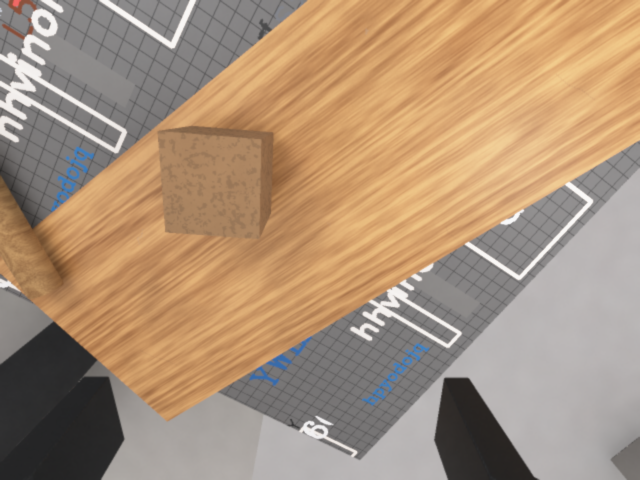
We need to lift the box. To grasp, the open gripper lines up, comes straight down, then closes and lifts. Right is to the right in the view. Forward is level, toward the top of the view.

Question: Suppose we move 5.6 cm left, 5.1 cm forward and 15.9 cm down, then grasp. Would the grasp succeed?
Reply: Yes.

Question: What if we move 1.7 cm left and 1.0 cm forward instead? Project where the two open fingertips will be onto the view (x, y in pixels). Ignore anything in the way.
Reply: [38, 377] and [373, 378]

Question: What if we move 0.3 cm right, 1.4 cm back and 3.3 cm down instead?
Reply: [183, 366] and [413, 366]

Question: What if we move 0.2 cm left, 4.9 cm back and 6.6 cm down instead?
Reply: [207, 378] and [379, 379]
